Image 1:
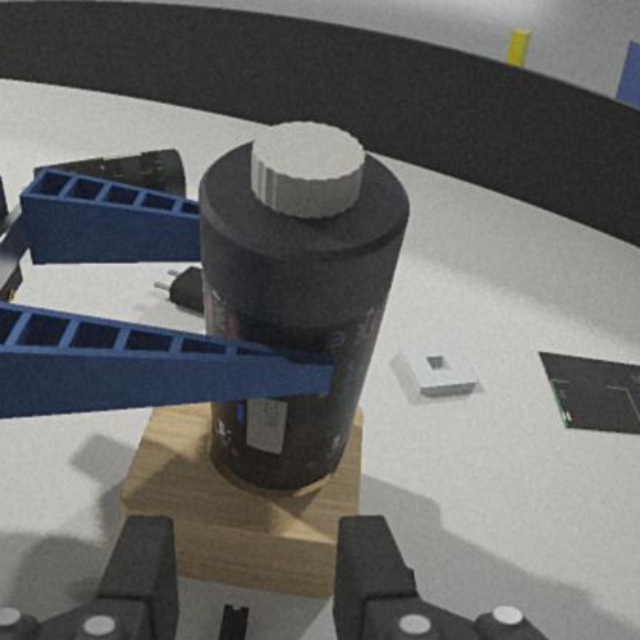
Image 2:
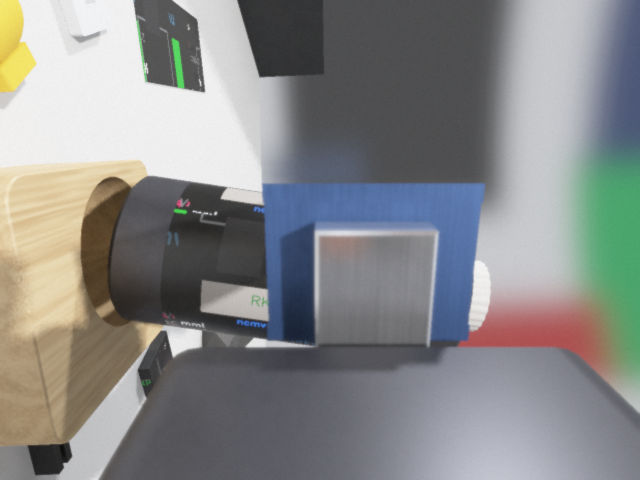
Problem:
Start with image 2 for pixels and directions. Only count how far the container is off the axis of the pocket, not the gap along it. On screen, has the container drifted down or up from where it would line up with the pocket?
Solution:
Up
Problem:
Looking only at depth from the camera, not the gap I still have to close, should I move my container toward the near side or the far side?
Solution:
Toward the near side.
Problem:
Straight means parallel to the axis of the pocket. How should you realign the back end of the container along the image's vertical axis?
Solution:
Tilt it up
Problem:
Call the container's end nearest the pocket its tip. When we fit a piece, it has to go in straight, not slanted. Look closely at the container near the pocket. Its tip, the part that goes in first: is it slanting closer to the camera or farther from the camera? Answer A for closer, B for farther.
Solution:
A
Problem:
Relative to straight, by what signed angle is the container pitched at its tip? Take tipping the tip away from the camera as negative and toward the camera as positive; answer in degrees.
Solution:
+3°
